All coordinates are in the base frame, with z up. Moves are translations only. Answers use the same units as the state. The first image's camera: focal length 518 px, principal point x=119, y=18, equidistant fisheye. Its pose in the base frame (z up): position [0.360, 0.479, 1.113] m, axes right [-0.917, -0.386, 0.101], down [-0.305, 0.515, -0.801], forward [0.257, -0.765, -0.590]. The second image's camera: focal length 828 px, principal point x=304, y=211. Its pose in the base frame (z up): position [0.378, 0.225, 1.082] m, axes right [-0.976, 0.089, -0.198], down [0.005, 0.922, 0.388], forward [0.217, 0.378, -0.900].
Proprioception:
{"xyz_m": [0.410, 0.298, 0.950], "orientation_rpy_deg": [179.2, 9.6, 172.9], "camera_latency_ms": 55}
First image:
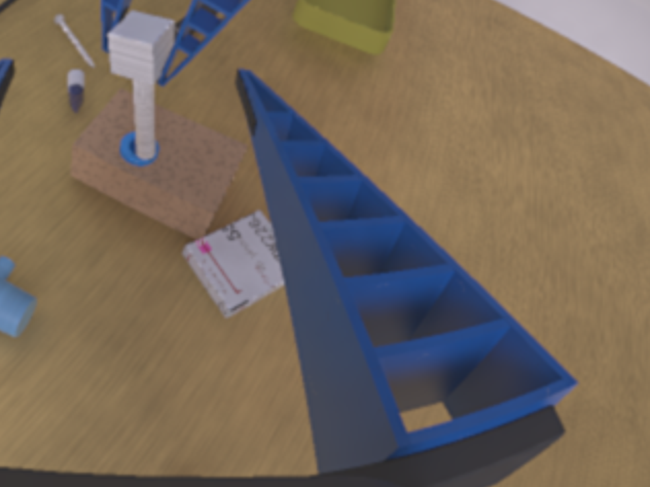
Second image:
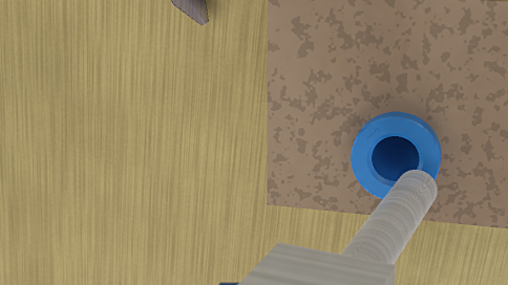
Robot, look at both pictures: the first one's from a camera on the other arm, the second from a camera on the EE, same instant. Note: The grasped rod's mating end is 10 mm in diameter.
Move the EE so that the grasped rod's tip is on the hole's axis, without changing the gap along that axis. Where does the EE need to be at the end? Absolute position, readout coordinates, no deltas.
[0.416, 0.292, 0.950]

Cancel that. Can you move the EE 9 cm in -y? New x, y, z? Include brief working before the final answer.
Now at [0.410, 0.298, 0.950]
Move by [0.000, -0.090, 0.000]
x: 0.410 + 0.000 = 0.410
y: 0.298 - 0.090 = 0.208
z: 0.950 + 0.000 = 0.950
Answer: [0.410, 0.208, 0.950]
